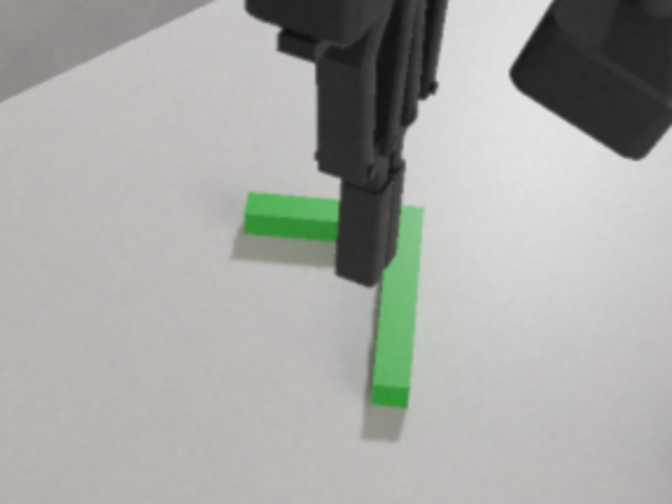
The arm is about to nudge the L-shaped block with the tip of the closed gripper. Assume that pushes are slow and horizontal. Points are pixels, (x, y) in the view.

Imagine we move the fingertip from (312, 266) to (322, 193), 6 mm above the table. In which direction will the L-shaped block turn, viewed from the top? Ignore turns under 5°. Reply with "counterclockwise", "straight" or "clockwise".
clockwise
